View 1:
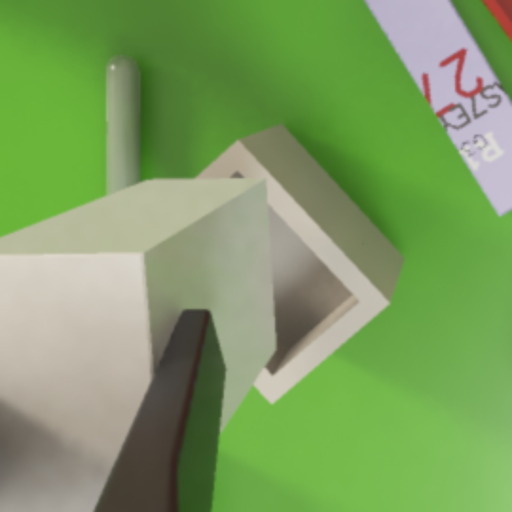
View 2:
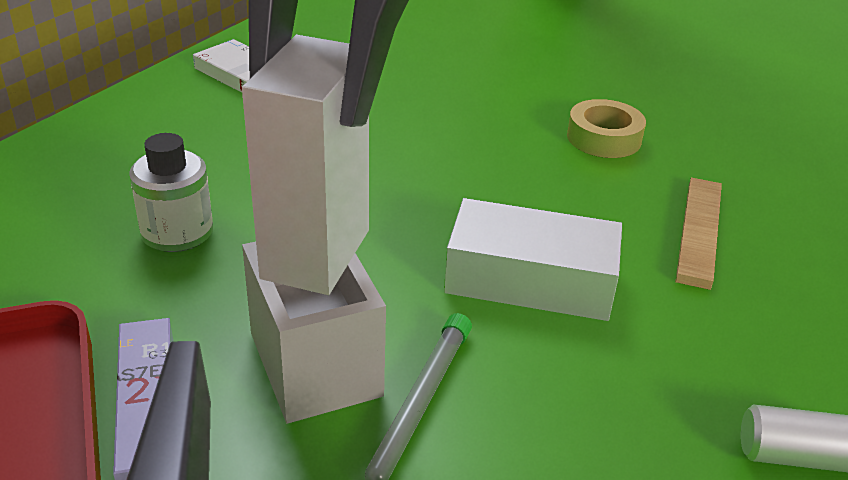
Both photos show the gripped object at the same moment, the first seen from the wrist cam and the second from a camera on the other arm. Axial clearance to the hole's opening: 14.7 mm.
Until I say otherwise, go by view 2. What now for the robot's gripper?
Turn the gripped object 40° counterclockwise, as seen from its back end. Move the gripped object 2.0 mm left and 7.6 mm away from the camera. Then slide it straight in.
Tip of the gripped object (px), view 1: x=213, y=265
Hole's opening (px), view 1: x=255, y=275
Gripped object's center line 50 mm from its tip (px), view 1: x=122, y=341
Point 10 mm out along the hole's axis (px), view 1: x=244, y=287
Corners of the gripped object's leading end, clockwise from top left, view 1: x=148, y=179, x=266, y=177, x=276, y=348, x=162, y=351
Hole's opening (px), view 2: x=311, y=273
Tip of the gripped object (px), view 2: x=316, y=254
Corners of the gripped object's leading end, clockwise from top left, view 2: x=304, y=217, x=368, y=231, x=329, y=296, x=259, y=279
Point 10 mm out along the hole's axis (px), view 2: x=310, y=251
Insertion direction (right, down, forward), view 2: [-0.04, 0.80, 0.60]
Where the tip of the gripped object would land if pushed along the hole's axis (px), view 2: x=317, y=287
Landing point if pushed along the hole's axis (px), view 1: x=232, y=250
